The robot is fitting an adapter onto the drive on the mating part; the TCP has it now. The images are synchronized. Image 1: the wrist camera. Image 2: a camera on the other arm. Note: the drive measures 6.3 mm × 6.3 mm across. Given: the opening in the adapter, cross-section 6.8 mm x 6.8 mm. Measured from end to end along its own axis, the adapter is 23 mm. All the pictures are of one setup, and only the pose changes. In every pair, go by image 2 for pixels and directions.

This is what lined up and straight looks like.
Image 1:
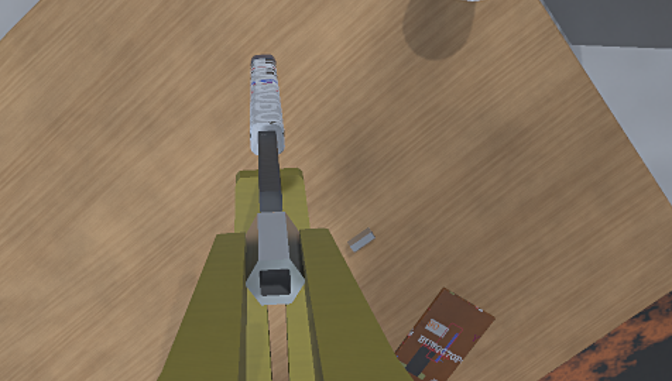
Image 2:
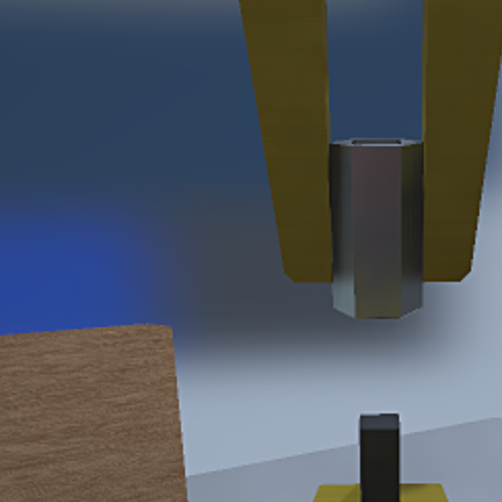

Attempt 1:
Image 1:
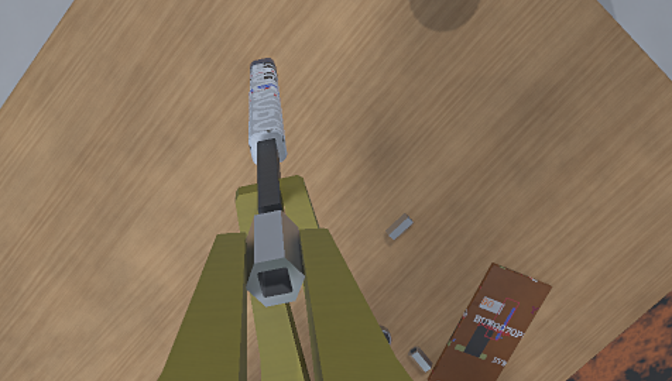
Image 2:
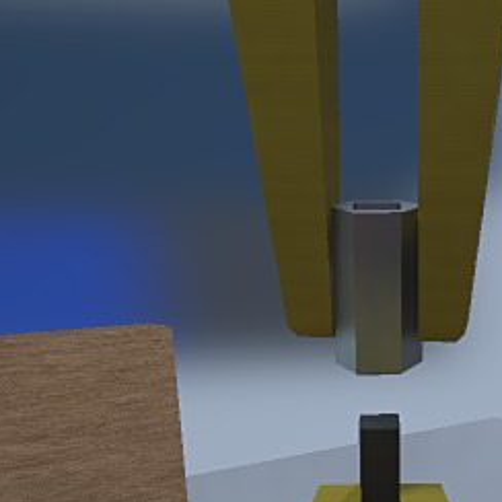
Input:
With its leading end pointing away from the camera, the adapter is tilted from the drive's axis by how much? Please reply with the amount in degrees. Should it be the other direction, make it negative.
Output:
0
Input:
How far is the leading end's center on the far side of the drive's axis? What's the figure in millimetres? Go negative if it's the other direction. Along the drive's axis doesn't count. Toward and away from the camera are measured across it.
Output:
0.1
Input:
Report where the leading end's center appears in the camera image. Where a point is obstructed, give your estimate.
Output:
(378, 363)
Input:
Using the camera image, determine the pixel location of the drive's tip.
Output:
(379, 421)
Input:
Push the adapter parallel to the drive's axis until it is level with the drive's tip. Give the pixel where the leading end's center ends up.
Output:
(379, 420)
